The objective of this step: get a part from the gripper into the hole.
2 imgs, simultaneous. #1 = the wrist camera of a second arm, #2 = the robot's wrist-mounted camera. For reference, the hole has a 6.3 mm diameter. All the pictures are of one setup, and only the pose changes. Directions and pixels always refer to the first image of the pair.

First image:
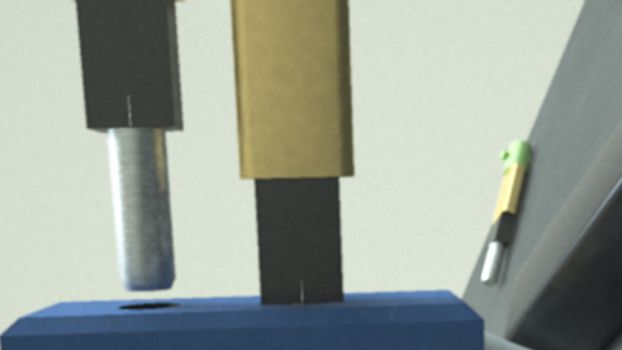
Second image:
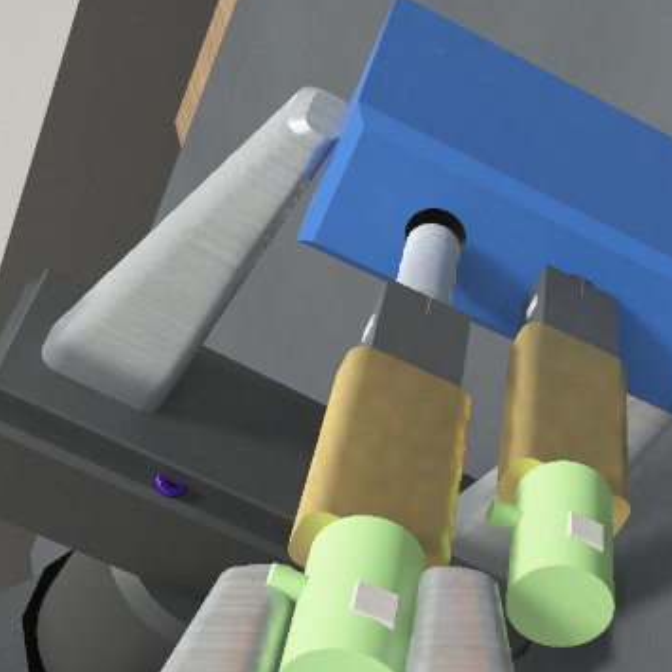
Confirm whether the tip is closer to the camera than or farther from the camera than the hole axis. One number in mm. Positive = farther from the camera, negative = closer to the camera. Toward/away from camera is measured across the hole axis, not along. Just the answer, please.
0.0
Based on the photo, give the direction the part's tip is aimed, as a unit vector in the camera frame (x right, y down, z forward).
[0.02, 0.98, 0.19]

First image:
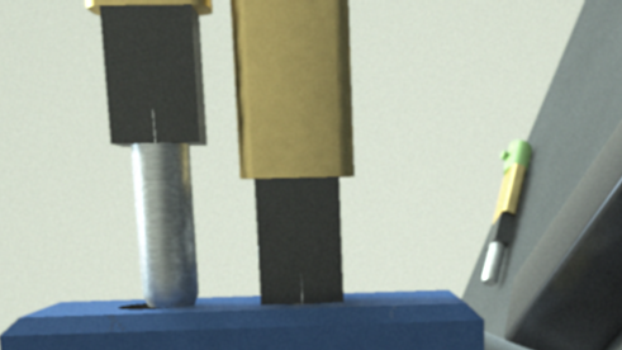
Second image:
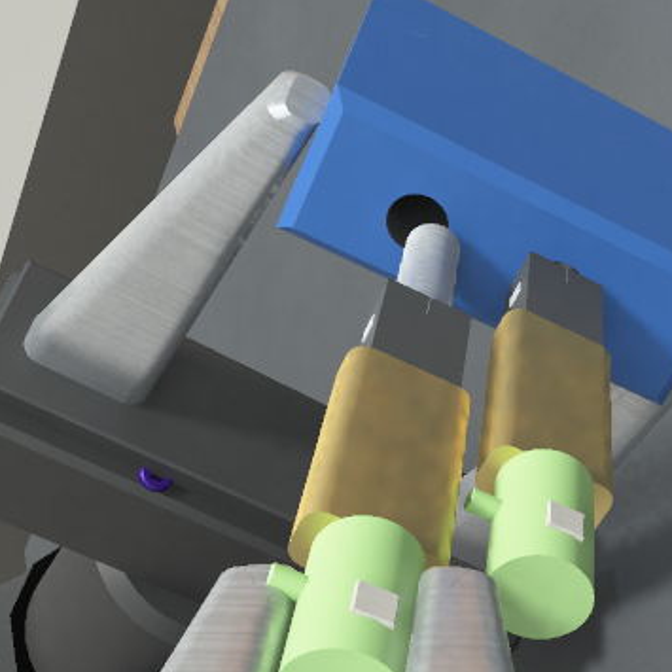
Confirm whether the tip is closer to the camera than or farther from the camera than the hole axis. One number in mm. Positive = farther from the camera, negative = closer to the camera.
-1.6
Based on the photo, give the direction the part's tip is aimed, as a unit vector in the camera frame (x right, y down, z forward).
[0.02, 0.98, 0.19]

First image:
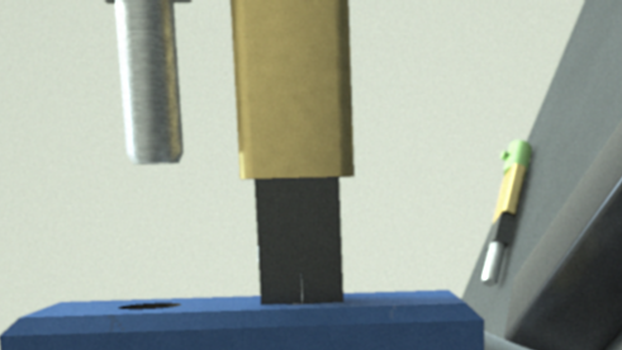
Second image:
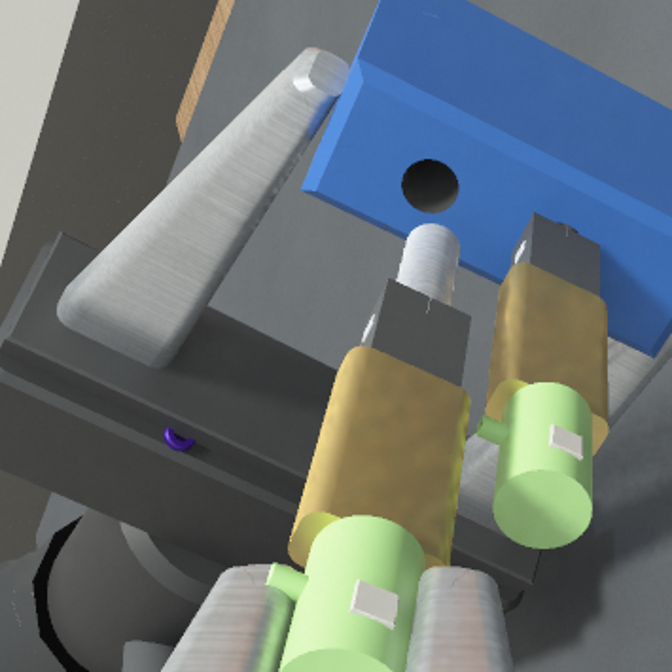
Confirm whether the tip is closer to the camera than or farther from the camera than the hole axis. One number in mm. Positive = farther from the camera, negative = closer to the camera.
0.5
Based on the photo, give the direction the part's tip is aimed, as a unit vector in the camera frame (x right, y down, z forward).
[0.02, 0.98, 0.19]

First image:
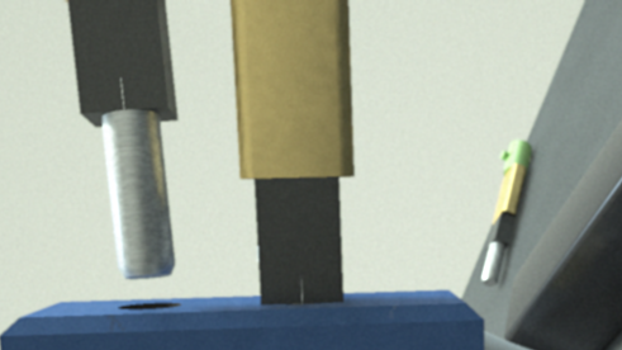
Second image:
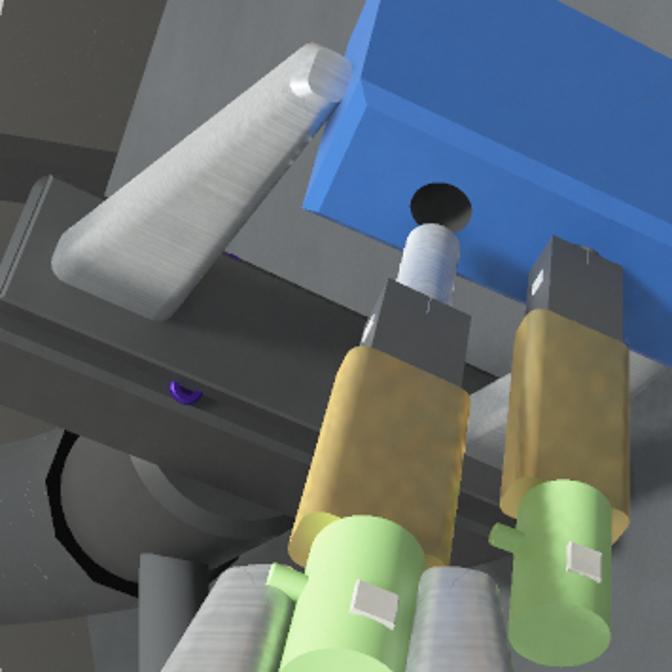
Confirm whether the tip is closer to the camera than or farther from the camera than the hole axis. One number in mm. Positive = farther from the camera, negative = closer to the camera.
-2.1
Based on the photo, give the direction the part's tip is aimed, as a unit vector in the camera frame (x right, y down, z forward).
[0.10, 0.99, 0.04]
